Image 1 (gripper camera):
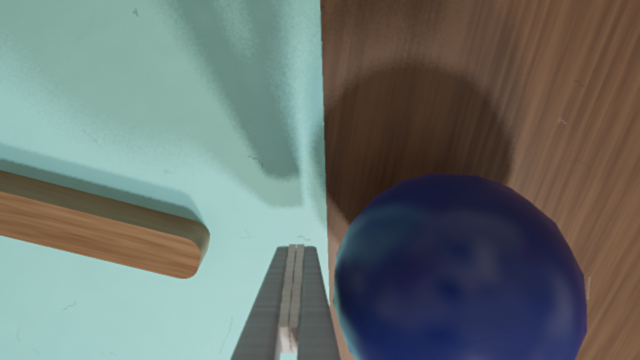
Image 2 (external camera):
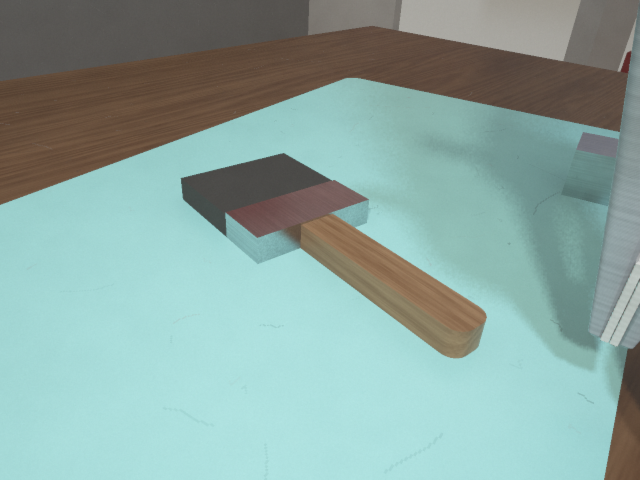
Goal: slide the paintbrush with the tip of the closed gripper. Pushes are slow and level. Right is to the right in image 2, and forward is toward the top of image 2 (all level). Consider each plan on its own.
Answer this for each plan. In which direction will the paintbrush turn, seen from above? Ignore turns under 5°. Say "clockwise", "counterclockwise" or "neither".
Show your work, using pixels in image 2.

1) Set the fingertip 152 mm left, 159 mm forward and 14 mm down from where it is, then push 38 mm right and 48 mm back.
Center of mass: [303, 221]
Path: [209, 153] to [267, 192]
The line of the push goes through the center of mass.
That leaves almost no lever to turn it.
Answer: neither

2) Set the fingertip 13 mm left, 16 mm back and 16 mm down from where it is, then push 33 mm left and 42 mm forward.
Center of mass: [303, 221]
Path: [575, 409] to [436, 313]
The line of the push goes through the center of mass.
That leaves almost no lever to turn it.
Answer: neither

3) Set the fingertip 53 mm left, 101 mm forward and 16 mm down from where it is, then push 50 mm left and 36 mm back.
Center of mass: [303, 221]
Path: [392, 212] to [286, 247]
Looking along the push, its line passes 15 mm left of the center of mass.
Pushing on the left turns it clockwise.
Answer: clockwise

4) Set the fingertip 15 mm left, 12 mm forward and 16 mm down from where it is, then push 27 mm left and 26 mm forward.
Center of mass: [303, 221]
Path: [535, 342] to [440, 292]
The line of the push goes through the center of mass.
That leaves almost no lever to turn it.
Answer: neither
